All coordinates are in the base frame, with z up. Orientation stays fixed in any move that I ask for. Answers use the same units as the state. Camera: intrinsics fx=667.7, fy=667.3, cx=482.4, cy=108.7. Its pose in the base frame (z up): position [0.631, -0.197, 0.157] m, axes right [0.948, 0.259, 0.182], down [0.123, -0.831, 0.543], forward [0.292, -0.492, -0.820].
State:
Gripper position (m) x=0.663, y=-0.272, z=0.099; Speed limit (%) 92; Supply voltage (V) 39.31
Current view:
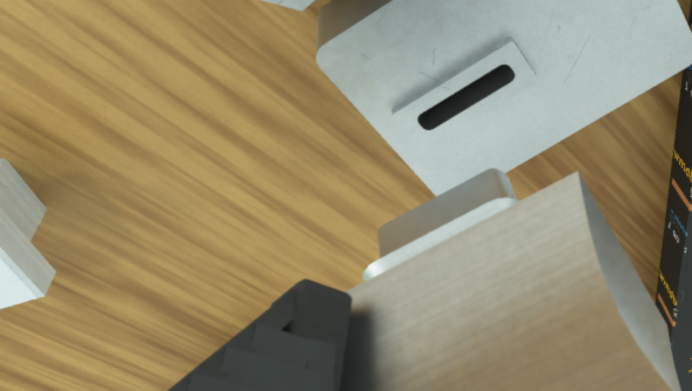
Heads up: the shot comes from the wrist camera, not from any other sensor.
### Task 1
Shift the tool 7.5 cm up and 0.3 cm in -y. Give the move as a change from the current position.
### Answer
x=0.000, y=-0.003, z=0.075

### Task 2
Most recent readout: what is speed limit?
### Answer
92%

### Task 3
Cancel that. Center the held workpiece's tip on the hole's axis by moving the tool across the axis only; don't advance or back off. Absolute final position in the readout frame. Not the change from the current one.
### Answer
x=0.676, y=-0.275, z=0.099
